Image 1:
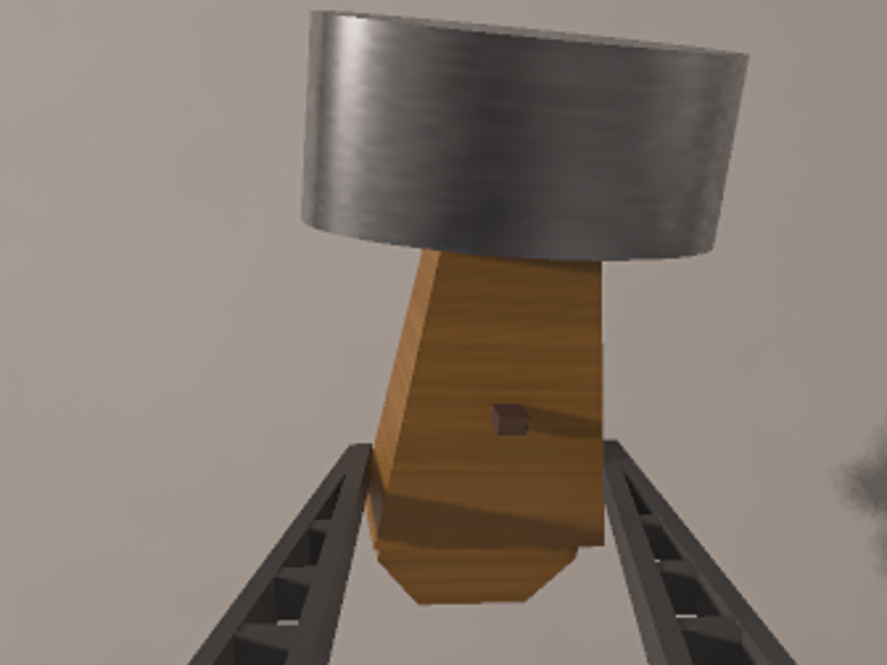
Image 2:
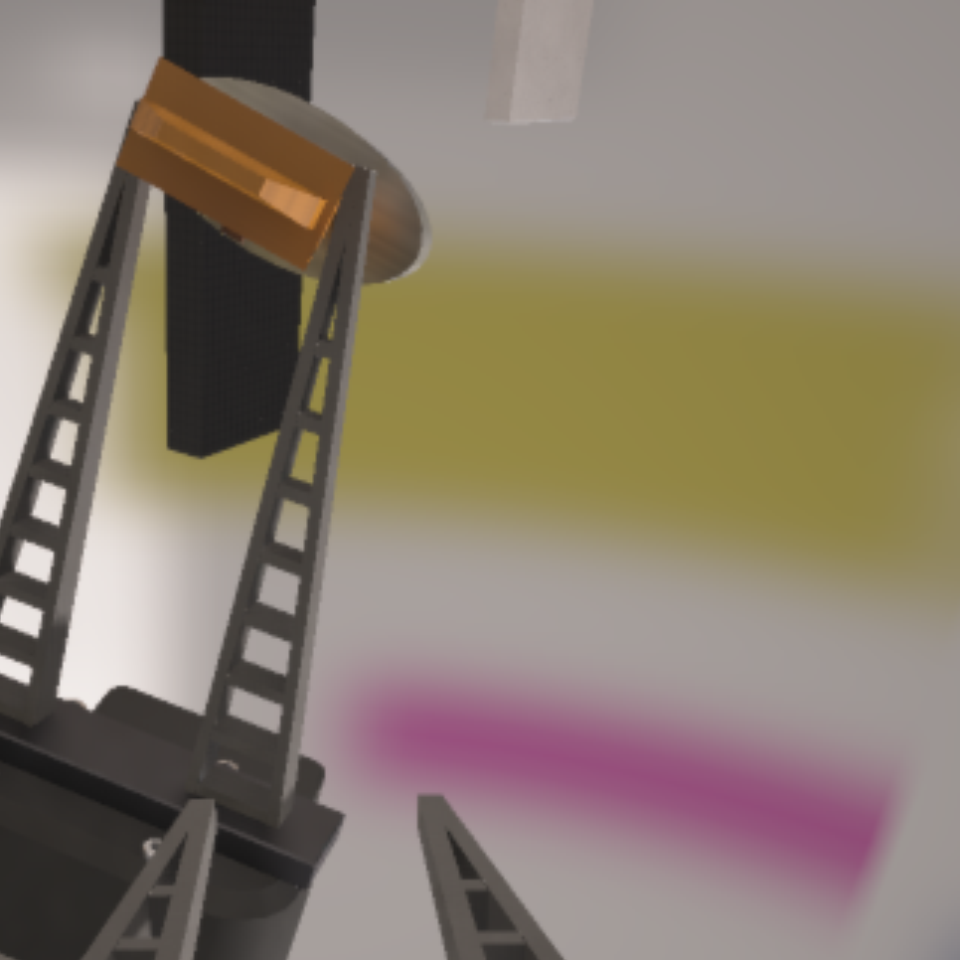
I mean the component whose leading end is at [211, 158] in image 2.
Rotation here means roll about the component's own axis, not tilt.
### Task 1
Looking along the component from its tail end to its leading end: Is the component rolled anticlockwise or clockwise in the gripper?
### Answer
anticlockwise
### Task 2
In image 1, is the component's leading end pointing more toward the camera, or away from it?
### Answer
away
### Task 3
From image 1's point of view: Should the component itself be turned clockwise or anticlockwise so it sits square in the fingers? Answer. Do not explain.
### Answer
clockwise
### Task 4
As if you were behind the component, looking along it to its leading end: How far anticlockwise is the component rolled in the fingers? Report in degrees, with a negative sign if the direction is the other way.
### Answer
11
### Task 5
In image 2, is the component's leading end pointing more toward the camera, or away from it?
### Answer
toward
